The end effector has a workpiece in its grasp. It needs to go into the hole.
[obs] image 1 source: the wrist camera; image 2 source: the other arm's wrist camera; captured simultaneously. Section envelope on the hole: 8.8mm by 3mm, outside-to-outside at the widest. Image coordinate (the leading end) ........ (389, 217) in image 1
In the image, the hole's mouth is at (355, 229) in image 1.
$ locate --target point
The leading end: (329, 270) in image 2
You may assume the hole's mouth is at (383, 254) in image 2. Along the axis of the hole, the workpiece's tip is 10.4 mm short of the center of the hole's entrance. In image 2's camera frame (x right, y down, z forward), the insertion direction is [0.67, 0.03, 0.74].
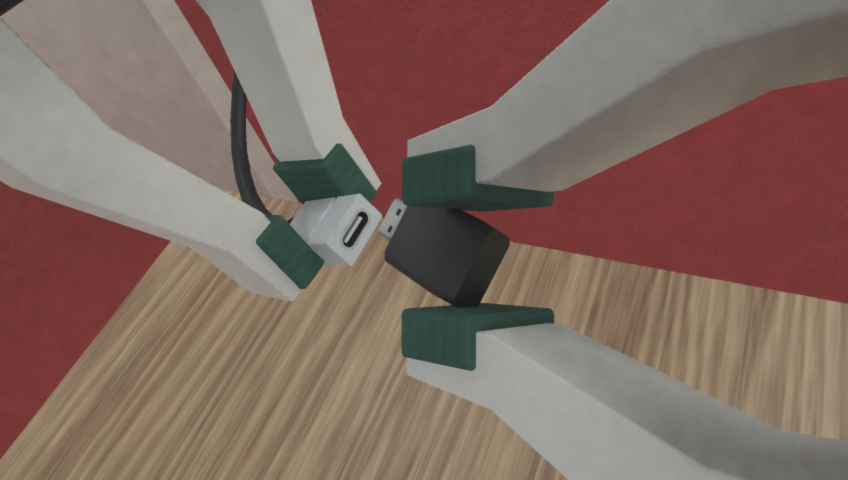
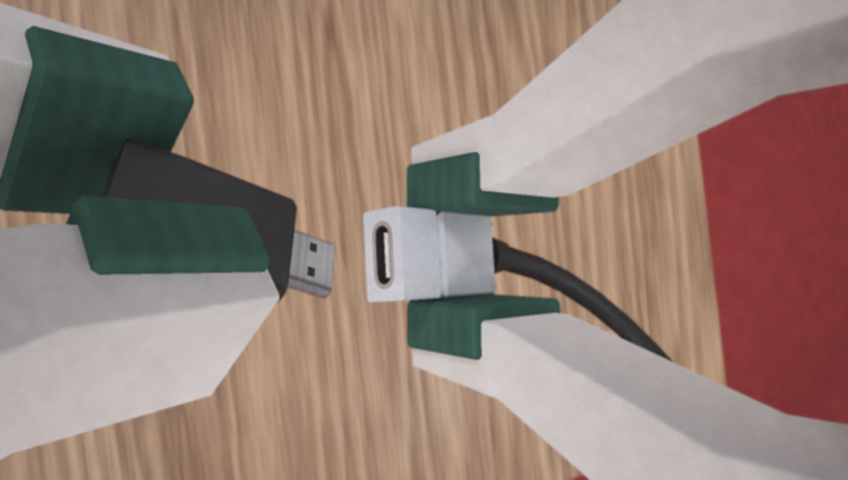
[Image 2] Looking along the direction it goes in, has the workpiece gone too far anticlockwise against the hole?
Yes
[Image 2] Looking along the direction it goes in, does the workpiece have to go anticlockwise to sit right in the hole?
No
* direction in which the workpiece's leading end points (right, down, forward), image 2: [0.78, 0.32, 0.53]
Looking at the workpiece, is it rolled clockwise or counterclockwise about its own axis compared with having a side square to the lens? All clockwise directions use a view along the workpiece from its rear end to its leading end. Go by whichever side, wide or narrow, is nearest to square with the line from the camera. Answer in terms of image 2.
counterclockwise
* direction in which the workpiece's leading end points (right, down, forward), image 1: [-0.58, -0.35, 0.73]
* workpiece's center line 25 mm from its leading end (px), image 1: (471, 265)
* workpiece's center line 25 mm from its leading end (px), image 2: (132, 205)
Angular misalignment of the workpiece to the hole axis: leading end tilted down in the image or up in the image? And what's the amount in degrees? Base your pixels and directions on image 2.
down, 17.4 degrees
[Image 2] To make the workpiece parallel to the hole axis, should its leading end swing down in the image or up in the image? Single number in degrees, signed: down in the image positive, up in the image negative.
-17.4
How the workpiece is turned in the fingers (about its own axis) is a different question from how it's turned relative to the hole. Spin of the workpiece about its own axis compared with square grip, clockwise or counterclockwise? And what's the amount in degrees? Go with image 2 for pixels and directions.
clockwise, 17.1 degrees
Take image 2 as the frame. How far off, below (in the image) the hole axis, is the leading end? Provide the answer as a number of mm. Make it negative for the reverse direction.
2
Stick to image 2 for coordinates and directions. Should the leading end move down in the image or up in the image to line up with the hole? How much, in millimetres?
up, 2 mm
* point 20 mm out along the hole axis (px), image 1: (417, 225)
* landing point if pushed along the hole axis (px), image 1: (359, 219)
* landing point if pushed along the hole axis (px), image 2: (385, 269)
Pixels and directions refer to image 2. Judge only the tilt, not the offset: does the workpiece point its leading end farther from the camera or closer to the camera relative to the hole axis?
closer
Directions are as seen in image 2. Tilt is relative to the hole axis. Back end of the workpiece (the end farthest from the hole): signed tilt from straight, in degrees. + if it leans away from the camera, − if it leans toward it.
13.0°
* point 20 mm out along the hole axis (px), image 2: (264, 253)
